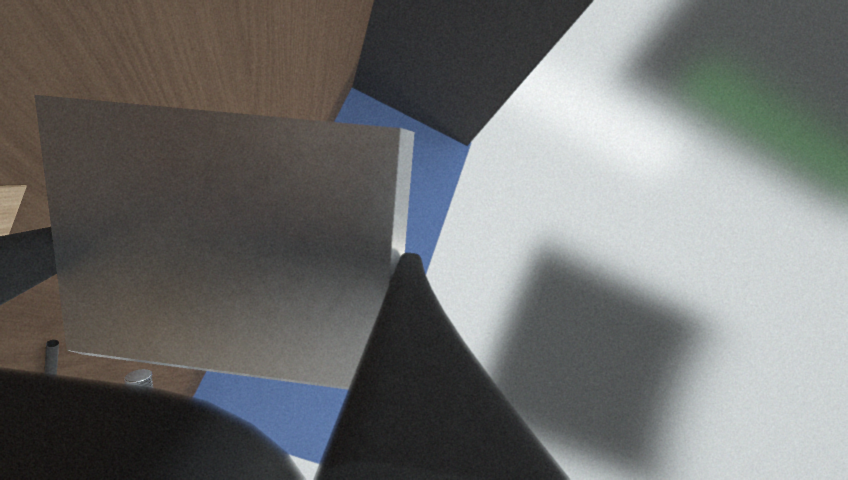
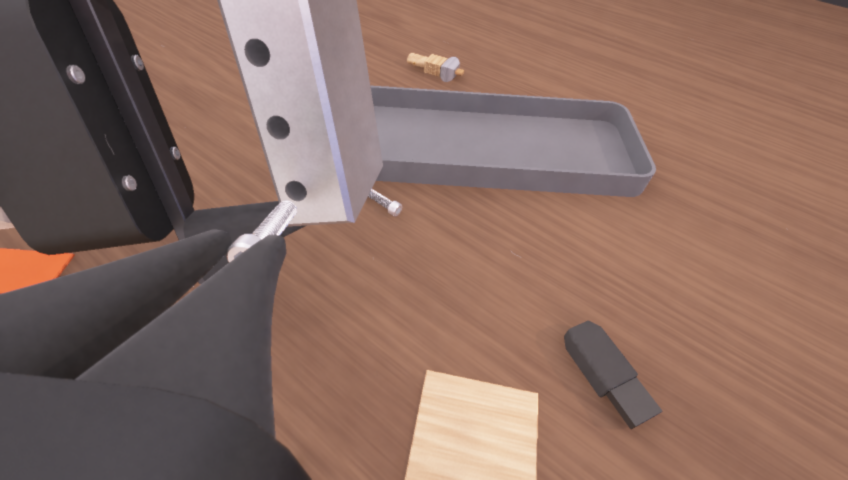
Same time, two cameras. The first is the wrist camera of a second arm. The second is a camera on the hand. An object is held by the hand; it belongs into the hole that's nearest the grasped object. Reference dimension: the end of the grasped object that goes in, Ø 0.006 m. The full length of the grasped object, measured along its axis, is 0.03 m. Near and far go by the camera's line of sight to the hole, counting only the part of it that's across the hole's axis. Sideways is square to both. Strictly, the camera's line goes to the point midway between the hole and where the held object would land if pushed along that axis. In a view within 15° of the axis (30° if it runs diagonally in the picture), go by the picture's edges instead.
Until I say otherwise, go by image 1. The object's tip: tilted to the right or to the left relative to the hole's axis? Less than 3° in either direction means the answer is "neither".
neither

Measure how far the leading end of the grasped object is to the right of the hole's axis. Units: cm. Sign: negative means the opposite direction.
-0.22

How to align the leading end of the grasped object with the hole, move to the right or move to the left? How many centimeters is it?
right, 0.22 cm

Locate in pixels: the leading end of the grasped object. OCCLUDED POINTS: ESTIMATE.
[138, 374]

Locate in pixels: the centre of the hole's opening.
[146, 348]

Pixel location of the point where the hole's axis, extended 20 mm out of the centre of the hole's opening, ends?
[152, 416]

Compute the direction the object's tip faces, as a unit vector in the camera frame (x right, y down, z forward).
[0.09, -0.97, -0.23]

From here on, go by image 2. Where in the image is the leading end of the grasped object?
[288, 208]

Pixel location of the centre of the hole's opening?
[295, 191]

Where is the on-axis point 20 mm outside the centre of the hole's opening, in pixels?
[270, 219]

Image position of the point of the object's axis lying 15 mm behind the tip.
[268, 231]

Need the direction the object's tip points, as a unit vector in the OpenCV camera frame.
[0.08, -0.50, 0.86]

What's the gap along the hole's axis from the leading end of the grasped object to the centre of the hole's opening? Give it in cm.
0.77 cm

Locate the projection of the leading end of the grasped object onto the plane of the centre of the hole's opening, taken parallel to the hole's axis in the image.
[296, 198]

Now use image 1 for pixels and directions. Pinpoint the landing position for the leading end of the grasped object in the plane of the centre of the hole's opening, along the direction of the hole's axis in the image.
[135, 347]
